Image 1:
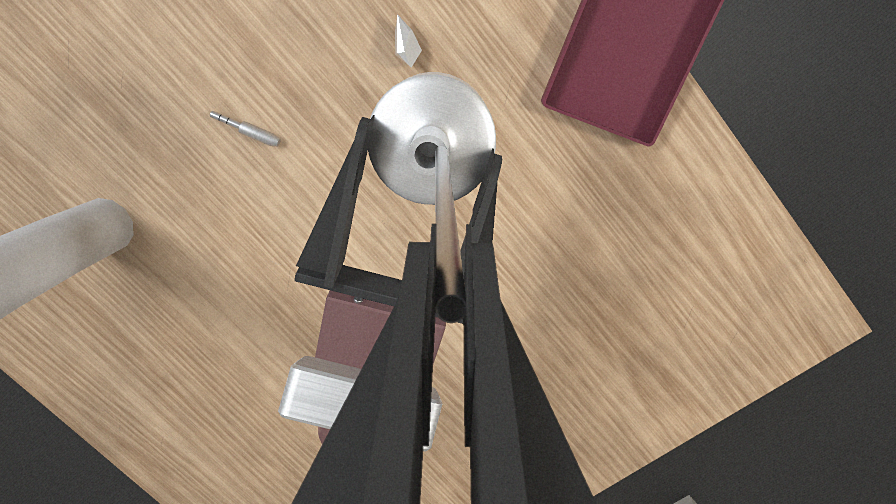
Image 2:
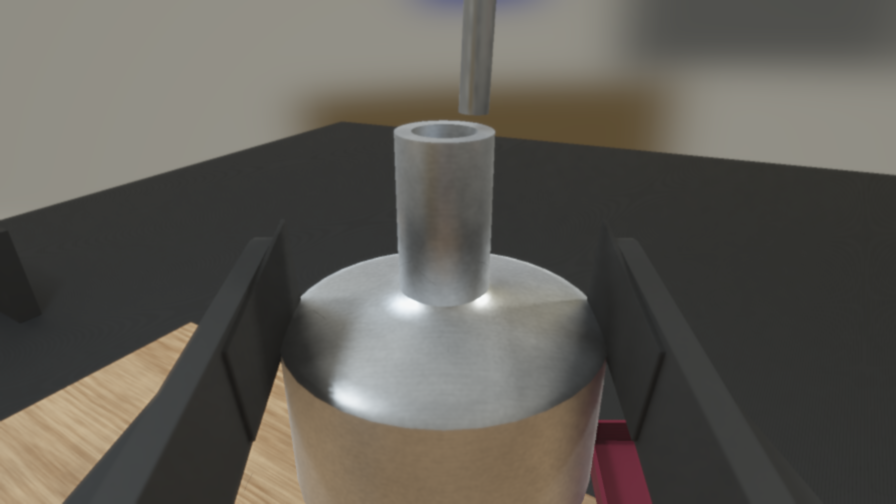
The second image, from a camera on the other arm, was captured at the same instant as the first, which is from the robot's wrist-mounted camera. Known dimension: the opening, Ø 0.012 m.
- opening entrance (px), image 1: x=428, y=155
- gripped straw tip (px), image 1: x=441, y=152
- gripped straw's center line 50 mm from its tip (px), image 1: x=442, y=176
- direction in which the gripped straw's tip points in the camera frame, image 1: [-0.02, -0.34, 0.94]
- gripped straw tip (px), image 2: x=473, y=112
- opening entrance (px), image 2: x=444, y=130
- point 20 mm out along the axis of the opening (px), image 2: x=444, y=9
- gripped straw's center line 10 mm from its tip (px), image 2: x=476, y=54
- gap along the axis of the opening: 3 mm
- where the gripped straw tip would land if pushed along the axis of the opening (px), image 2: x=473, y=126
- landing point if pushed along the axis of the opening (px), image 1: x=441, y=151

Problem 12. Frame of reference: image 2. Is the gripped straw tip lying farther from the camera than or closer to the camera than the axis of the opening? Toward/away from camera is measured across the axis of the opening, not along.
farther

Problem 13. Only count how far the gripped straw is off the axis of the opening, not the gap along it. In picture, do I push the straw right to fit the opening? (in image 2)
No

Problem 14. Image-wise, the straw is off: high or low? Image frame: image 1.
High

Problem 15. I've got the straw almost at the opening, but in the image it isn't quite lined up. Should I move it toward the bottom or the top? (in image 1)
bottom

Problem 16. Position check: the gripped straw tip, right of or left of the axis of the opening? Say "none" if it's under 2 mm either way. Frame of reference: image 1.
right

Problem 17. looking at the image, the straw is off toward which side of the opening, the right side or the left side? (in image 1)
the right side
